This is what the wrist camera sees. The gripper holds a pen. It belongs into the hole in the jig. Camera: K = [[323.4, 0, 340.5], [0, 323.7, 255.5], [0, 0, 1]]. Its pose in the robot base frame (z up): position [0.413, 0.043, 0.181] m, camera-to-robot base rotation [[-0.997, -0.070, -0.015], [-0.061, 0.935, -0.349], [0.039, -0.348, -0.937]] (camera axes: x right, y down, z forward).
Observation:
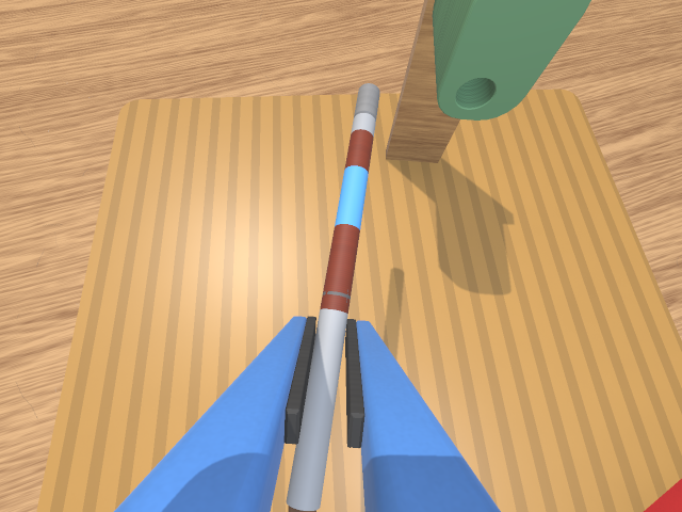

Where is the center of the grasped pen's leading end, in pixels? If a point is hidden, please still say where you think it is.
[369, 90]

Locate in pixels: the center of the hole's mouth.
[475, 94]

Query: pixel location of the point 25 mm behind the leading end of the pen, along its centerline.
[360, 149]

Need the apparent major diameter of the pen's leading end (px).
16

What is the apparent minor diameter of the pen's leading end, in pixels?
13

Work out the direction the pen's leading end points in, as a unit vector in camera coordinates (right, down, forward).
[0.15, -0.93, 0.35]

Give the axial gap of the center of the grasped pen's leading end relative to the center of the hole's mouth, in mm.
2

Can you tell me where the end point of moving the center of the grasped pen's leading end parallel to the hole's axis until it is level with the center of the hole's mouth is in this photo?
[369, 86]

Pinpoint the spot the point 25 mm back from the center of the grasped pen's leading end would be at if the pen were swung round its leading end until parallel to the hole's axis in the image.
[367, 150]

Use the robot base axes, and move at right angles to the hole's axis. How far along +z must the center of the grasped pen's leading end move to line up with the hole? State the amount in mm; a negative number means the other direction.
0

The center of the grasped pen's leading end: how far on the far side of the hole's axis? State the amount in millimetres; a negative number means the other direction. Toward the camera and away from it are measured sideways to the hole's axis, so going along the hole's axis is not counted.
-11

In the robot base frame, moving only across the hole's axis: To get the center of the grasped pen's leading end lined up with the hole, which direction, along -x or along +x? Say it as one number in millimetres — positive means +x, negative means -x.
-37

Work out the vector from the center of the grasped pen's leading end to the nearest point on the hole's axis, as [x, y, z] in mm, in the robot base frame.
[-36.8, 0.0, 0.0]

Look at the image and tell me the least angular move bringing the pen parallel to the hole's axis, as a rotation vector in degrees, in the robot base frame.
[0, 0, 5]

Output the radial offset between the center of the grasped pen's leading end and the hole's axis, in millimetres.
37
